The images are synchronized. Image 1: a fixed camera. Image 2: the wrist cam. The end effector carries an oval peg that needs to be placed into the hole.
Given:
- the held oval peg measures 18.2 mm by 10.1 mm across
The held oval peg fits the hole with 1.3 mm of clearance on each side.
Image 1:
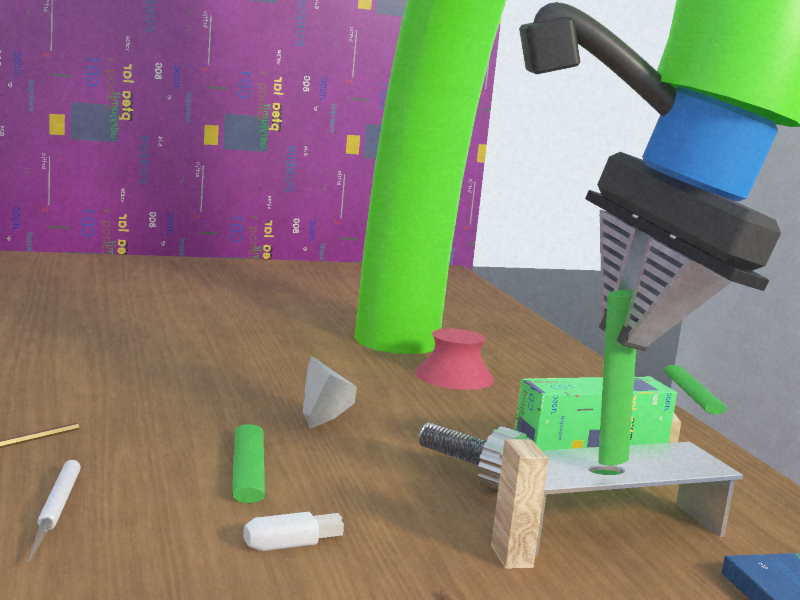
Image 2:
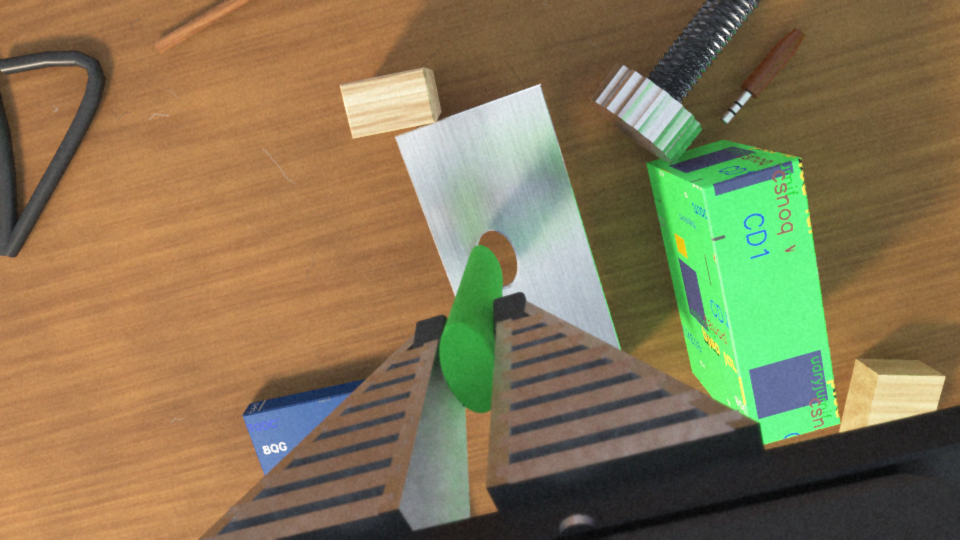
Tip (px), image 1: (613, 461)
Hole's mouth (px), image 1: (606, 469)
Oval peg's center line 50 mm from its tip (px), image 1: (618, 375)
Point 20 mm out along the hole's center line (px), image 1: (611, 435)
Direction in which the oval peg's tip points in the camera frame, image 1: [0.01, 0.95, 0.31]
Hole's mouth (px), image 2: (497, 259)
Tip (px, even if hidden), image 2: (486, 270)
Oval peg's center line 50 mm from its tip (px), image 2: (479, 307)
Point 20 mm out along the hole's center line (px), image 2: (501, 277)
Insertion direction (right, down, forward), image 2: [-0.03, -0.29, 0.96]
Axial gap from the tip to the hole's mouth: 7 mm
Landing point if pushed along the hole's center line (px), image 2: (485, 264)
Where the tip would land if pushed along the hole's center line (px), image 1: (611, 473)
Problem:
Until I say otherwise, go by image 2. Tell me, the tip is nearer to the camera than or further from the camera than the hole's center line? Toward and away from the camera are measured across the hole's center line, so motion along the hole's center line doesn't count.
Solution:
Further
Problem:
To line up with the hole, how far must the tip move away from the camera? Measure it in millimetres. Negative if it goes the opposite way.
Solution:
-1
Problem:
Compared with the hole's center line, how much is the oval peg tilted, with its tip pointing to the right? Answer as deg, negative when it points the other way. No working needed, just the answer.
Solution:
3.0
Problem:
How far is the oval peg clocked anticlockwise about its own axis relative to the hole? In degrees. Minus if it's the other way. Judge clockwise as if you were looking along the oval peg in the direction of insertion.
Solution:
0.0
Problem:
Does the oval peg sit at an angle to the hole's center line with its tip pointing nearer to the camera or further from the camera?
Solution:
Further
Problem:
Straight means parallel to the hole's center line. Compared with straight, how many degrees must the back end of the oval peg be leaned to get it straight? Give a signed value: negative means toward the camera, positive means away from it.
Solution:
+6.7°
